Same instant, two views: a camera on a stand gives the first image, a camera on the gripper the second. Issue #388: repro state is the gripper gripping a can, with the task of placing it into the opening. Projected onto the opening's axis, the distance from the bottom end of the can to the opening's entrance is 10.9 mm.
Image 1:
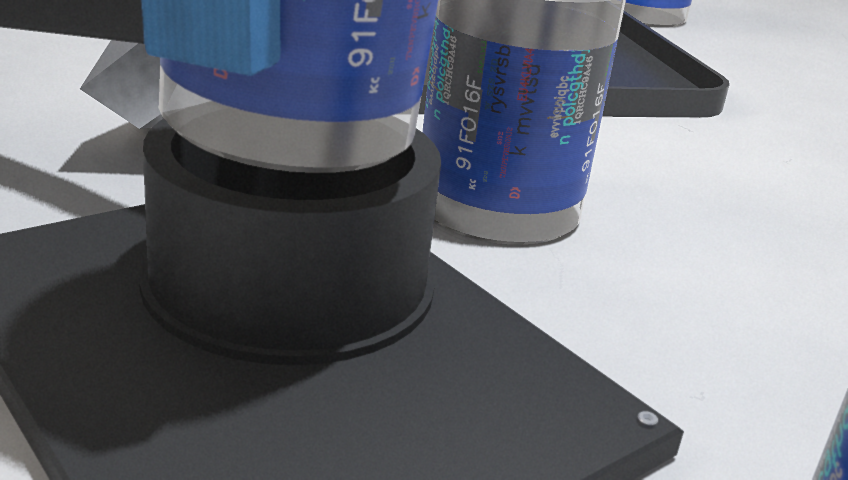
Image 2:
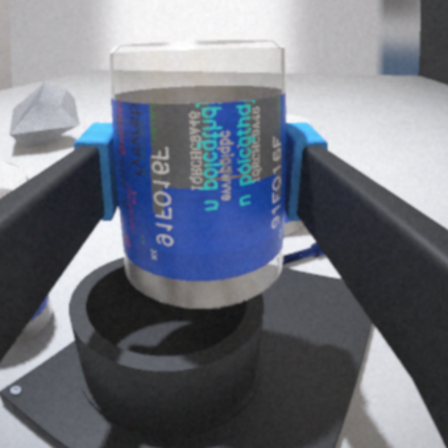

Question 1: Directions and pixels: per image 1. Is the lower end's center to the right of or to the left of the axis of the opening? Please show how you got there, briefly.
Lower end at [288, 122], opening at [295, 146]
Gap along the axis ≈ 10.9 mm
Pushed straight in, it lands at [287, 171]
Its miss has a component of 7.6 px left
Scale that way ≈ 4.66 px/mm
Offset = 7.6 / 4.66 = 1.6 mm
=> Left
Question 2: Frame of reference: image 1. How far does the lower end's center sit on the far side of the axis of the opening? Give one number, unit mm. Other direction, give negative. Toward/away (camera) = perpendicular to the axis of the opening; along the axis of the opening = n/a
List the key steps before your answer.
Image 1: lower end at [288, 122], opening at [295, 146]
Image 2: lower end at [203, 266], opening at [165, 299]
Let g be the gap along the axis, d the offset away from image 1's camera, and s the offset to the right in image 1
s ≈ -1.6 mm
In image 1 it looks 4.8 mm out along the axis: 0.92 g + 0.39 d = 4.8
In image 2 it looks 13.1 mm across the axis (right is positive): -0.92 d - 0.38 s = 13.1
Solving: g = 11.0 mm, d = -13.6 mm
=> -13.6
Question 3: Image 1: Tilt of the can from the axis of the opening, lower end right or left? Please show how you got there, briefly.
Lower end at [288, 122]
20 mm back along its center line: [299, 27]
If it were straight, that would be at [292, 26]
The difference has a component of 6.5 px right
At about 5.19 px/mm, that's 6.5 / 5.19 = 1.3 mm
Its rear end leans asin(1.3 / 20) = 4° that way, so its lower end points left
=> Left
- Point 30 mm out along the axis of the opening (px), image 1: [301, 13]
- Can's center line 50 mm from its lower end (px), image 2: [199, 120]
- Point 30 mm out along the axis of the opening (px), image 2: [162, 224]
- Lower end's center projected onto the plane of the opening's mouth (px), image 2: [203, 291]
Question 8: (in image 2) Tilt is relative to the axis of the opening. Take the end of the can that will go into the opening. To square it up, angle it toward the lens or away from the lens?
Away from the lens
